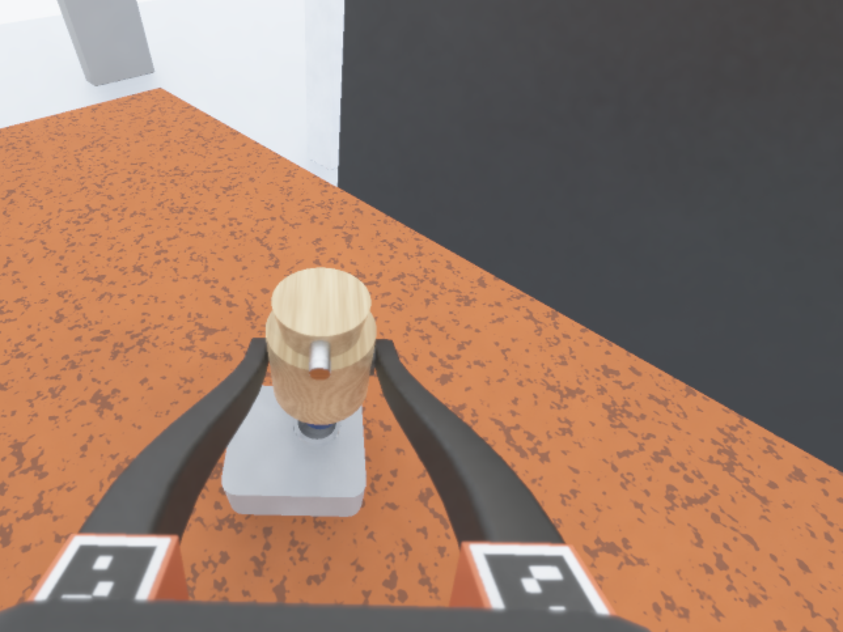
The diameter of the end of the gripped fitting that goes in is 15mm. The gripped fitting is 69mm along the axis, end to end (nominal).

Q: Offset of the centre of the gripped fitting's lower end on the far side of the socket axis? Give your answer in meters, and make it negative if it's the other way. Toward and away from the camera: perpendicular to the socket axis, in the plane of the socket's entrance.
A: 0.0010
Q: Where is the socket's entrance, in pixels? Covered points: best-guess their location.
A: [317, 421]
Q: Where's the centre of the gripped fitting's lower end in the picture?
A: [319, 415]
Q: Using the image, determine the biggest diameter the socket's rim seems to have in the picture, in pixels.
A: 38
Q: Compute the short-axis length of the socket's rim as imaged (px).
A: 34
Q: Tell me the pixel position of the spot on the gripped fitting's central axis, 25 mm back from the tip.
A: [320, 381]
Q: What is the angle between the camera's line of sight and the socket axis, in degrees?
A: 30
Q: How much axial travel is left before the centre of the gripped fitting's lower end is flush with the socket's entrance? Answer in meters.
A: 0.0043 m
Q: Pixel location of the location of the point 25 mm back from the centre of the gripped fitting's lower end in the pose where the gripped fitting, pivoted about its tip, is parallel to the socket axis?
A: [320, 381]
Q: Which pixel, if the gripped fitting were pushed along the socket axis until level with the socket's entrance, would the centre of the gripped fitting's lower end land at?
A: [319, 420]
